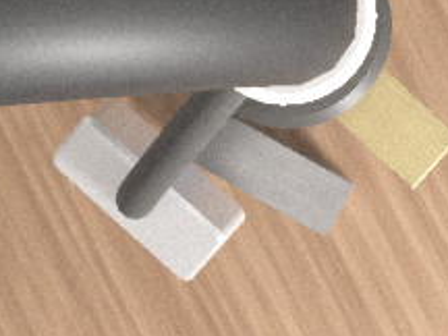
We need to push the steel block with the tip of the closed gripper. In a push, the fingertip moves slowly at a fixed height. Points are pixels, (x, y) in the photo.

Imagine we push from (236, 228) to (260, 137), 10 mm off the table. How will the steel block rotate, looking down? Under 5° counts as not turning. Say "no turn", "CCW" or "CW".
CW
